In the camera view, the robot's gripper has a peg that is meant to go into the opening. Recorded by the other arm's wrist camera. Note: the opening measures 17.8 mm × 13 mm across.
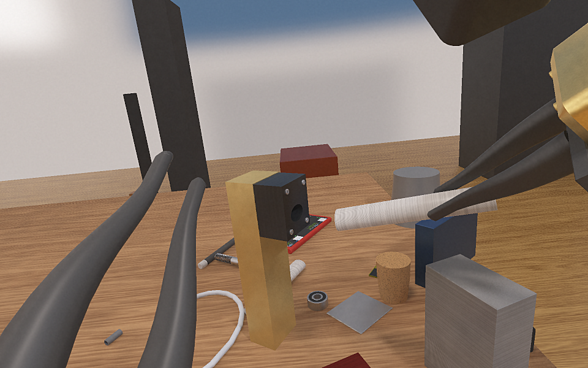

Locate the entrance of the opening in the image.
x=296, y=212
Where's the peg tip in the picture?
x=337, y=219
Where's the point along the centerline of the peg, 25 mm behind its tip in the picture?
x=370, y=215
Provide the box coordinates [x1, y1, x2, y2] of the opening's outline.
[290, 204, 302, 221]
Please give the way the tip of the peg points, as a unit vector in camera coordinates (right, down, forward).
[-0.87, 0.19, 0.45]
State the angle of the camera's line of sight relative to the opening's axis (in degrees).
60°
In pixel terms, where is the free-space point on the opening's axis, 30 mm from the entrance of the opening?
x=332, y=217
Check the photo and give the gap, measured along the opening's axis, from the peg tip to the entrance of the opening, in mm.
32 mm
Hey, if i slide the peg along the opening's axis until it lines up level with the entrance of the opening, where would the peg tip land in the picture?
x=300, y=215
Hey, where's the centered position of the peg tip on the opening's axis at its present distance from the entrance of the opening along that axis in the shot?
x=334, y=217
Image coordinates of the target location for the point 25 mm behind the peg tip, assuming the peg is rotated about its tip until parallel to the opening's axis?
x=370, y=224
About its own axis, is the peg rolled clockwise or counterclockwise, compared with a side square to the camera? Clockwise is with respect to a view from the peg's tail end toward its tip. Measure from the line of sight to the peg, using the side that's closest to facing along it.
clockwise
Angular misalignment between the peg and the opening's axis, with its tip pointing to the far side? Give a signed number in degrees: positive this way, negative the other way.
-2
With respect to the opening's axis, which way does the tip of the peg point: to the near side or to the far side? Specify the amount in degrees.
near side, 2°
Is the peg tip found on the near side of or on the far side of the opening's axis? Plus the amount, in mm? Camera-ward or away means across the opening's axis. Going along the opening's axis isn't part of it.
far side, 6 mm
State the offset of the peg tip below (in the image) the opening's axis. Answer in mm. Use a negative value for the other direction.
1
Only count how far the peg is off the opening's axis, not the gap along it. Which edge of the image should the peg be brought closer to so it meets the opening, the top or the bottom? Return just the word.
top
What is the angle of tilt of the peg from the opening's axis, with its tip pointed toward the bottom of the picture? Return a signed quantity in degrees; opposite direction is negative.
15
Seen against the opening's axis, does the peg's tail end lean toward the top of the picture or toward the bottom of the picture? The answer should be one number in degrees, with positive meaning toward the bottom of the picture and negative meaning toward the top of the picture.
-15
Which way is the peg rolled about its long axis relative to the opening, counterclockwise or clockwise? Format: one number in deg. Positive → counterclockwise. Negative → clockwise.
42
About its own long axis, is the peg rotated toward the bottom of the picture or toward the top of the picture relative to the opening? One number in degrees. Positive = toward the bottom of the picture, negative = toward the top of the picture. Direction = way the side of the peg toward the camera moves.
42
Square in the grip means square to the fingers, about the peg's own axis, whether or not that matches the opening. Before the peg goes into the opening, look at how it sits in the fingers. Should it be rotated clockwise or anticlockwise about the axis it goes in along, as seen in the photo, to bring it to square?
It should be rotated clockwise.
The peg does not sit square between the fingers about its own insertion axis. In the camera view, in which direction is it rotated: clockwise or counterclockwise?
Counterclockwise
